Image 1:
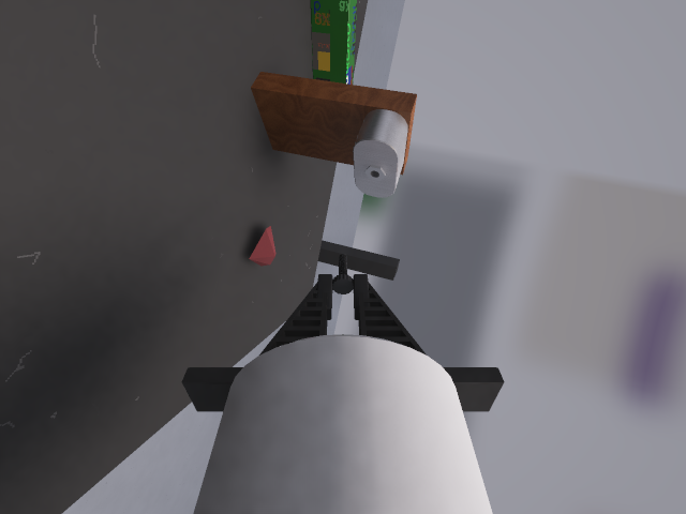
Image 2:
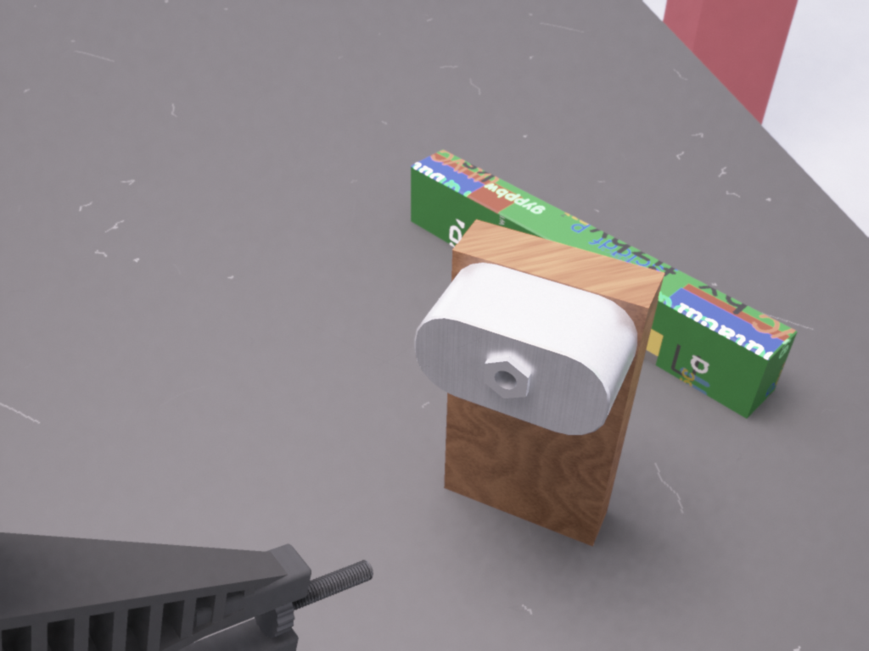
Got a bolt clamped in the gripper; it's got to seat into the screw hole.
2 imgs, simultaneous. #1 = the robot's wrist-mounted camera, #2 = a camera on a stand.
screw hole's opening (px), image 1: (374, 174)
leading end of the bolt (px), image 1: (342, 256)
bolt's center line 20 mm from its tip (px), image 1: (342, 284)
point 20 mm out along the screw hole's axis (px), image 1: (365, 202)
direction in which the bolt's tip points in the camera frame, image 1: [0.00, -0.61, 0.79]
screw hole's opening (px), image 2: (505, 380)
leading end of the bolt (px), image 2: (367, 569)
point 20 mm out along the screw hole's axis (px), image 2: (470, 439)
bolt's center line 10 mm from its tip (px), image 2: (322, 587)
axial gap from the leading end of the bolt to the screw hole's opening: 57.3 mm
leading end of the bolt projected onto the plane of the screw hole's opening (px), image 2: (487, 376)
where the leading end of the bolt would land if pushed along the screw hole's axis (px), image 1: (373, 168)
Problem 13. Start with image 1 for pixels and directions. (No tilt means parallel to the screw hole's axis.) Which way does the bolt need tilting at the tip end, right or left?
Right
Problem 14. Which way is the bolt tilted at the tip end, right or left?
Left
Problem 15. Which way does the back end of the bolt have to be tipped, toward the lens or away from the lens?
Away from the lens
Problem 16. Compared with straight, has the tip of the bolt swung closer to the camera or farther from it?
farther
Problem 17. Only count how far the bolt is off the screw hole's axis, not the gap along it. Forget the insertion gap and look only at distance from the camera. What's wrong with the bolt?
Too close to the camera.
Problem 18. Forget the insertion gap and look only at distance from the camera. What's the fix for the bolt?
Move it away from the camera.
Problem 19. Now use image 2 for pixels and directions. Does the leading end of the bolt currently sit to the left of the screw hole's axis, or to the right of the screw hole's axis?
left
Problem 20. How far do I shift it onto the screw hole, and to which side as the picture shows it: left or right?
4.0 mm to the right
